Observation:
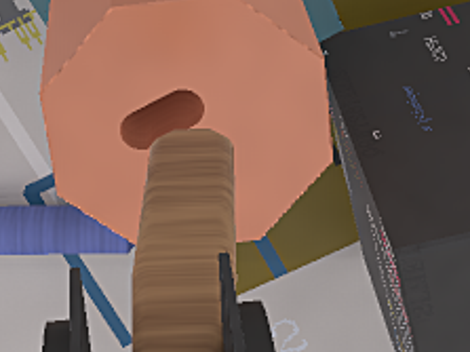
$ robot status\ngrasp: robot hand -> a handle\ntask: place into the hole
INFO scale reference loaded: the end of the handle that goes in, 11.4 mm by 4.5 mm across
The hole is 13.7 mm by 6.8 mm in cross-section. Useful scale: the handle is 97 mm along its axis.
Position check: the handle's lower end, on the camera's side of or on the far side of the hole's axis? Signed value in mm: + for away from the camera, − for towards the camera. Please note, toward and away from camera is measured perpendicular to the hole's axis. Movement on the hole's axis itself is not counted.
-4.2

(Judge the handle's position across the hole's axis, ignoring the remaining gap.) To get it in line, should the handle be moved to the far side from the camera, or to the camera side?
To the far side from the camera, 4.2 mm.

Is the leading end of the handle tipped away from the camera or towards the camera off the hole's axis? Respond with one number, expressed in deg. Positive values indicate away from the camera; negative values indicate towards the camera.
8.0

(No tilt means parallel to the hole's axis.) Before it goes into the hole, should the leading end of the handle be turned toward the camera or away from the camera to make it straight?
toward

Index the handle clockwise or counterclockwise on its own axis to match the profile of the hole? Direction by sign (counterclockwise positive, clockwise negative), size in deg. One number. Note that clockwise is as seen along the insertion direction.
25.3

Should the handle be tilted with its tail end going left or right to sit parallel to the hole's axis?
Right

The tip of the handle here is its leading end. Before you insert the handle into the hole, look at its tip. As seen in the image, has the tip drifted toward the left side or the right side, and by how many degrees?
The right side, 4.9 degrees

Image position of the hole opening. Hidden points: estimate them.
(162, 119)

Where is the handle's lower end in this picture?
(192, 138)

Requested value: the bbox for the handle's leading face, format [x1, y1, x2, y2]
[168, 128, 216, 147]

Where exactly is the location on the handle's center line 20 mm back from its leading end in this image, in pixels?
(188, 209)

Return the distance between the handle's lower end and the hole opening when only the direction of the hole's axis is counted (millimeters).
12.4 mm

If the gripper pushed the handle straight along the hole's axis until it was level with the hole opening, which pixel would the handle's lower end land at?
(186, 92)
